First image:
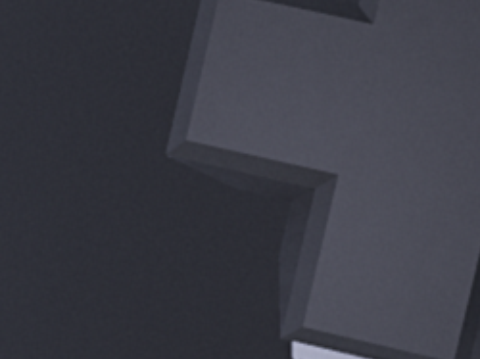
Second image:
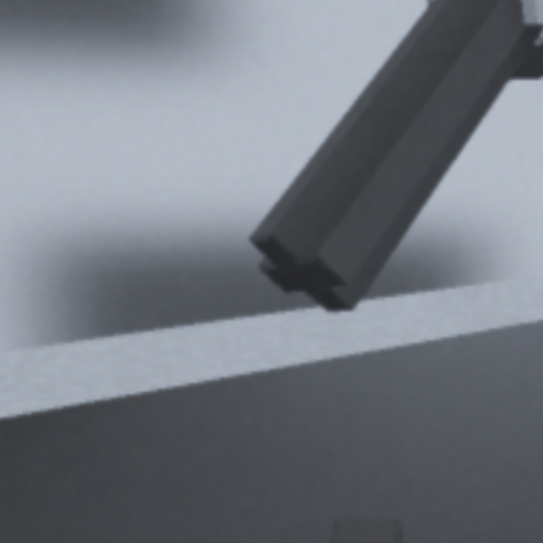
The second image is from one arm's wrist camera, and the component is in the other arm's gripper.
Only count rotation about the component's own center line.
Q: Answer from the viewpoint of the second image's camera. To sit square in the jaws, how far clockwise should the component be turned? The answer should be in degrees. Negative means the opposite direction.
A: 13
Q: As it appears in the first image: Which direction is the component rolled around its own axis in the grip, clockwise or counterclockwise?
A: Clockwise
